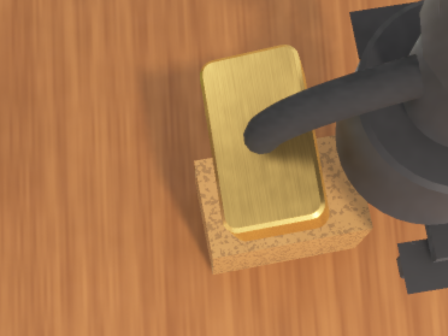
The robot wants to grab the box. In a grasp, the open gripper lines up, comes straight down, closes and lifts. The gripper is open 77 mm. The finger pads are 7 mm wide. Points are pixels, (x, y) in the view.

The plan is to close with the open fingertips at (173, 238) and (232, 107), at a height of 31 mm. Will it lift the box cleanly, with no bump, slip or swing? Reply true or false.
false
